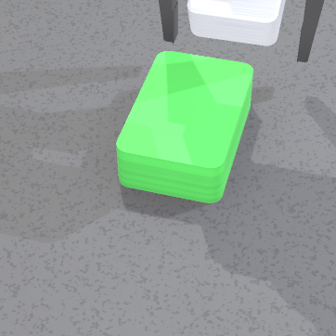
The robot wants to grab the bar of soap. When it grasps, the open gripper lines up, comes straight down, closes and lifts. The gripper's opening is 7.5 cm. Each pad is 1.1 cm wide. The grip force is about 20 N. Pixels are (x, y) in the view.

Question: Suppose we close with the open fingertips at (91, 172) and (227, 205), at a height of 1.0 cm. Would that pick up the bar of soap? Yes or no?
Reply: No
